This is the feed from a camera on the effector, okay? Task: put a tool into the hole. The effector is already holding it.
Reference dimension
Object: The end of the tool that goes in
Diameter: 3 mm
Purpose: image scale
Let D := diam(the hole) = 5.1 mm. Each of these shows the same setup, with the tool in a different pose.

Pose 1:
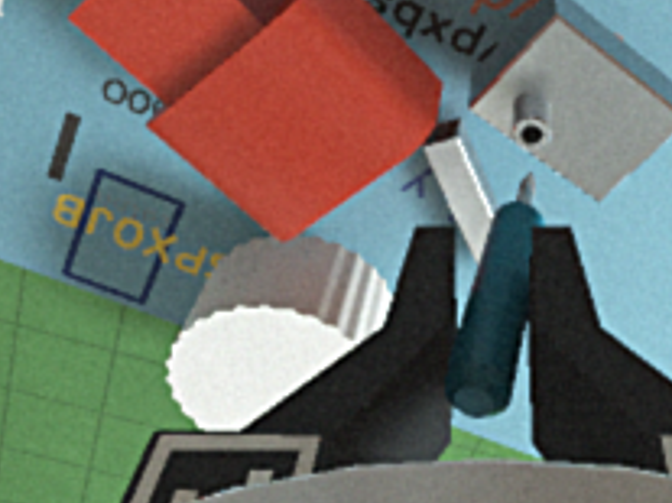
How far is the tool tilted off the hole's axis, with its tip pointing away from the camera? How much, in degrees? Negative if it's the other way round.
4.9
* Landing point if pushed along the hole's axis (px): (530, 108)

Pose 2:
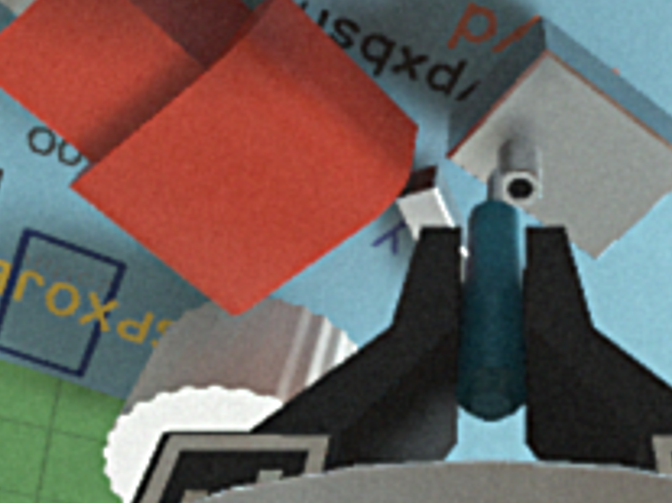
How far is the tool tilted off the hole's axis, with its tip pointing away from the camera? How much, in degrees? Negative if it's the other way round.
2.4
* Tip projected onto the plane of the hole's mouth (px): (495, 168)

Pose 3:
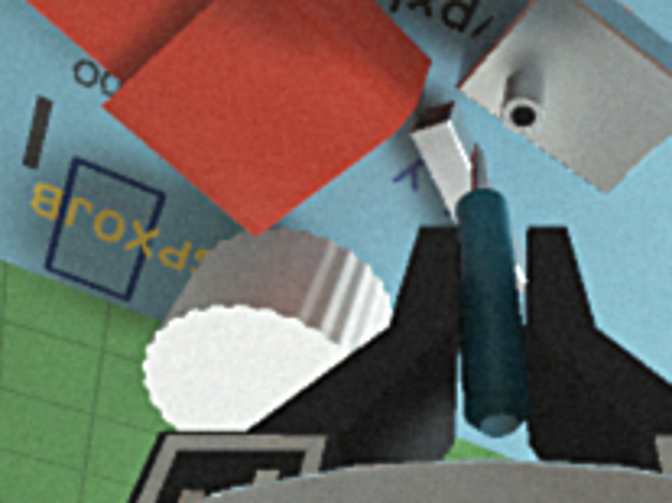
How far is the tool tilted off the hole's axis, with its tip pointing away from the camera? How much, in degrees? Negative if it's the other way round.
-4.9
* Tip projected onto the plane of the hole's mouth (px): (481, 117)

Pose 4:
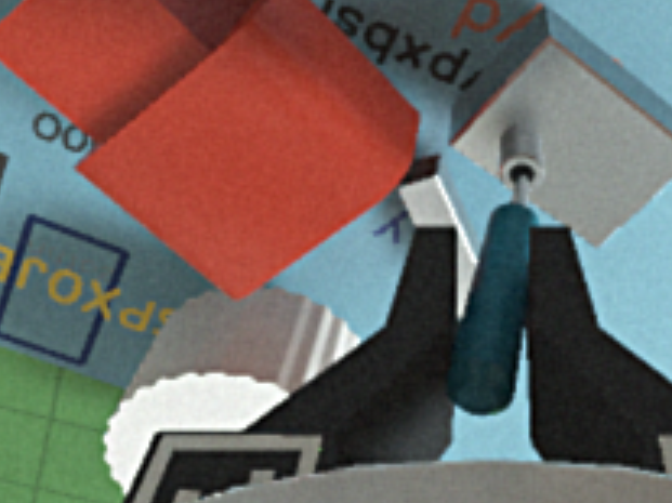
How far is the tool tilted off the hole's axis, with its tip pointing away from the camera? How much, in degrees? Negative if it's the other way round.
4.5
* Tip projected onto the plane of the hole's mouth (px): (524, 168)
